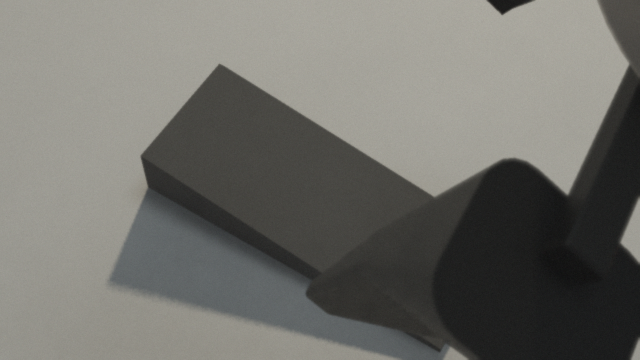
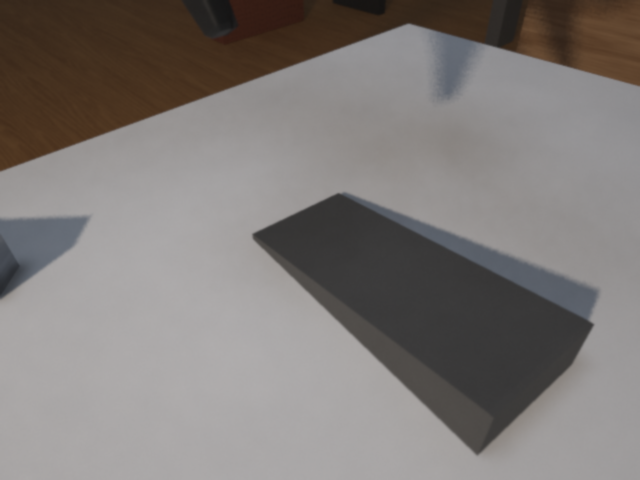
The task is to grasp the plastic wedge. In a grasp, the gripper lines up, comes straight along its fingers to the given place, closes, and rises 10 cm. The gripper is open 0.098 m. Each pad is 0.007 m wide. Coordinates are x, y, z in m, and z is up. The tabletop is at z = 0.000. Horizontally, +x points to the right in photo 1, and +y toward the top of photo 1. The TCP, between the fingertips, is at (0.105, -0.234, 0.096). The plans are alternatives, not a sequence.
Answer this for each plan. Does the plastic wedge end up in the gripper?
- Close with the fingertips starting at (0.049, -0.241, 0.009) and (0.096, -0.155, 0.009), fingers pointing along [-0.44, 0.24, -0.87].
Yes.
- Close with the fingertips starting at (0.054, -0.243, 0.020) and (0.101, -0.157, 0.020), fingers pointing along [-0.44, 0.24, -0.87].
No.
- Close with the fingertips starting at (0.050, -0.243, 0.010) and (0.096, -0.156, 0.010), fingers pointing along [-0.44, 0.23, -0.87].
Yes.
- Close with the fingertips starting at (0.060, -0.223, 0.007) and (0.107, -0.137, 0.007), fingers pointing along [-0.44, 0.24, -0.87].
Yes.
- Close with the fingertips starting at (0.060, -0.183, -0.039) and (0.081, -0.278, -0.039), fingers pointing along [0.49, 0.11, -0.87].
No.
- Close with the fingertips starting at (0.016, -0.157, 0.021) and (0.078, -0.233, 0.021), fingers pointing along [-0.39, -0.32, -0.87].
No.
